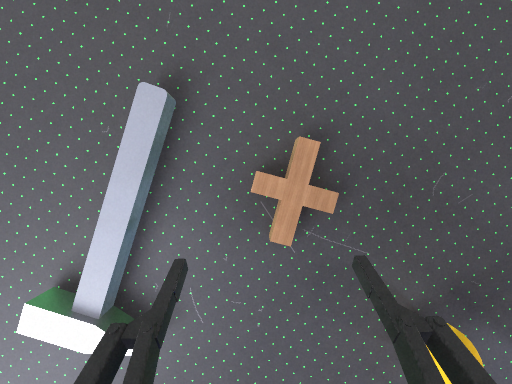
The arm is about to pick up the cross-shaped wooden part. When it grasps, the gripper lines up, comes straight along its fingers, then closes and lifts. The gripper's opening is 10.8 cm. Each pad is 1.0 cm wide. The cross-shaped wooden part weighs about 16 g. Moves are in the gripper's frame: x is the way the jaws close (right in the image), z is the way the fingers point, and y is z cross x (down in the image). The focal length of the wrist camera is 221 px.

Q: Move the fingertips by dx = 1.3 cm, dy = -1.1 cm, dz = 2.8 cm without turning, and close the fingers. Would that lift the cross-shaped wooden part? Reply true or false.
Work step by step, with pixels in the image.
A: Open fingertips: (211, 223) and (358, 221)
Their height above the table: 0.8 cm
Way in: clear.
The fingers overlap it by 0.9 cm from their tips.
Width at the pads: 1.8 cm
Once gripped, the pads press on it head-on.
Weight: about 16 g
Center of mass: (293, 191)
The pads can hold that.
Answer: true
